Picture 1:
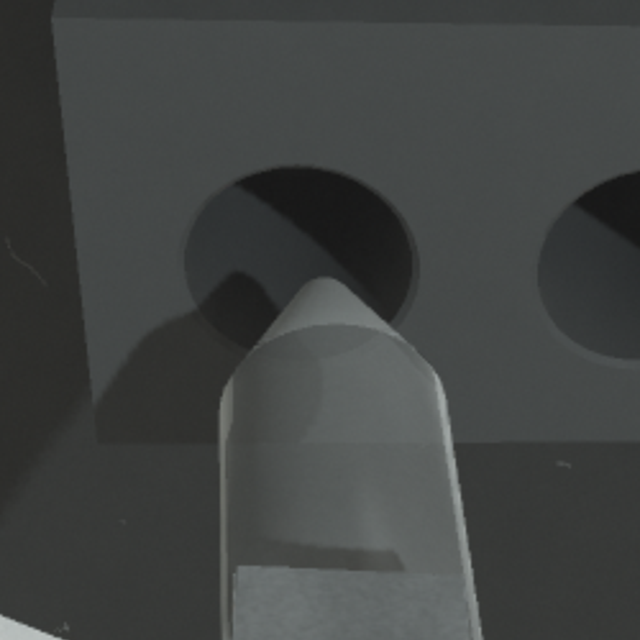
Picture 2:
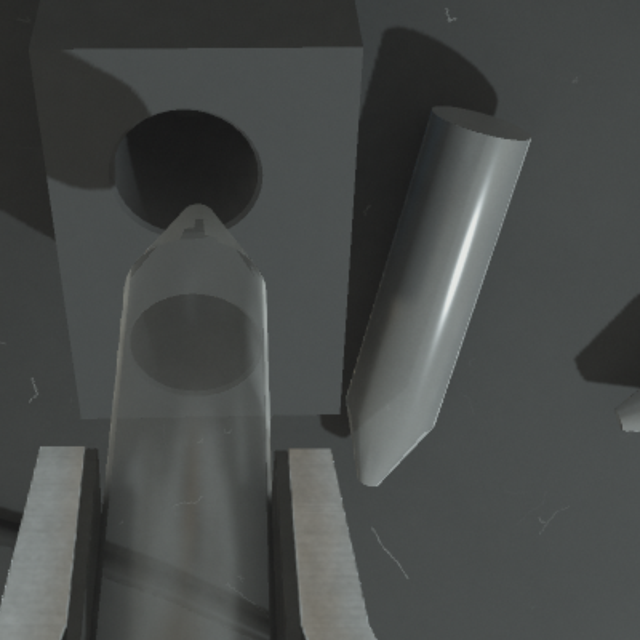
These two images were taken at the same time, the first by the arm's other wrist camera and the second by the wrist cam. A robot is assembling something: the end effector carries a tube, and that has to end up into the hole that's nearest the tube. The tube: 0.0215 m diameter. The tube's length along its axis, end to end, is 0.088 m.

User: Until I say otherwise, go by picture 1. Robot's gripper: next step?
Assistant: Tilt the tube's back end 2 deg left, pivoting on its leading end. Shift the tube 3 mm left and 2 mm farther from the camera. Then push it straight in.
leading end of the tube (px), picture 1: [323, 299]
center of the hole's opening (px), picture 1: [299, 271]
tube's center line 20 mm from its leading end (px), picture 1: [334, 421]
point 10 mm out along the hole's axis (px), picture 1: [299, 326]
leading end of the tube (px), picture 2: [198, 217]
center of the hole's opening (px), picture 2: [185, 176]
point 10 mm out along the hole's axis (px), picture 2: [184, 210]
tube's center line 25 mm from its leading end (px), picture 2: [194, 320]
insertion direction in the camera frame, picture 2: [-0.04, -0.69, 0.72]
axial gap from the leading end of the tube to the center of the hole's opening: 8 mm
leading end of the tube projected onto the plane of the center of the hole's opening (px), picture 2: [198, 189]
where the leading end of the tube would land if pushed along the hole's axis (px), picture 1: [322, 255]
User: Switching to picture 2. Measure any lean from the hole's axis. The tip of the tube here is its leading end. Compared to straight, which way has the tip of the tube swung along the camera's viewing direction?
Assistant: Toward the camera
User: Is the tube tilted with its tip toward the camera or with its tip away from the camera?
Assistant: It's tilted 2° with its tip toward the camera.
